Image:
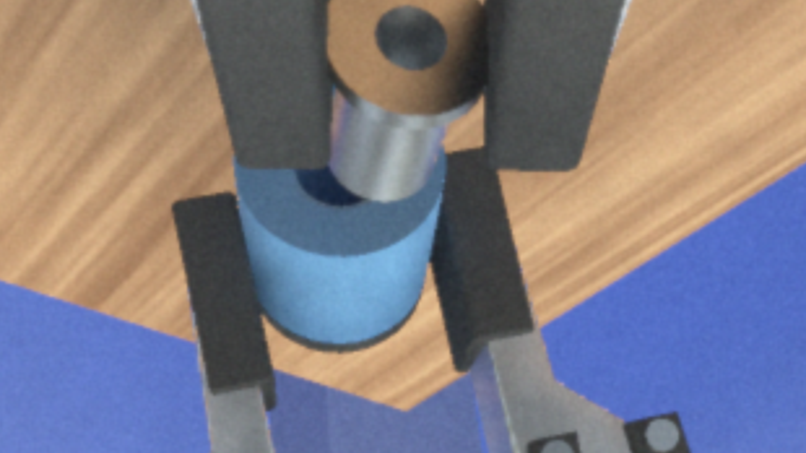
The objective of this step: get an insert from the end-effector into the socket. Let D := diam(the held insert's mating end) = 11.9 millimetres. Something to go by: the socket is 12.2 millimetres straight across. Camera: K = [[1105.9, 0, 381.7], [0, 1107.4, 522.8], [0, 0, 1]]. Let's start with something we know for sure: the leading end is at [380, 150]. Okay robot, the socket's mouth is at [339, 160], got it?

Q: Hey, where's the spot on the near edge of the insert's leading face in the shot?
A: [378, 200]
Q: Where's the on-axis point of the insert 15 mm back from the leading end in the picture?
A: [404, 61]
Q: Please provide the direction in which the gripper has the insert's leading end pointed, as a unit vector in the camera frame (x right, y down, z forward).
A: [-0.15, 0.24, 0.96]
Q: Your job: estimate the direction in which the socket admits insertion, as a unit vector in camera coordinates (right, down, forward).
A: [-0.05, 0.25, 0.97]
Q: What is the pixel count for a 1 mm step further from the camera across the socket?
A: 6.8
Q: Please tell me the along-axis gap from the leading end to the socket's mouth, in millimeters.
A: 25 mm
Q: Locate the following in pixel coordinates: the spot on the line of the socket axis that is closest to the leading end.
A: [343, 32]
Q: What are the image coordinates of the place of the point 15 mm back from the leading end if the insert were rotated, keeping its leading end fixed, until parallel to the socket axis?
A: [388, 59]
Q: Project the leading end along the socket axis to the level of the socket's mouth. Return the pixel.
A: [371, 261]
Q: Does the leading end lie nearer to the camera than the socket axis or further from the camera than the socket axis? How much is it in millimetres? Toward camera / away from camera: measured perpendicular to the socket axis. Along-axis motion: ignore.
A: Nearer, 14 mm
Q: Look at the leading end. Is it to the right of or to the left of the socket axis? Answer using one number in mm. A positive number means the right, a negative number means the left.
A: 5
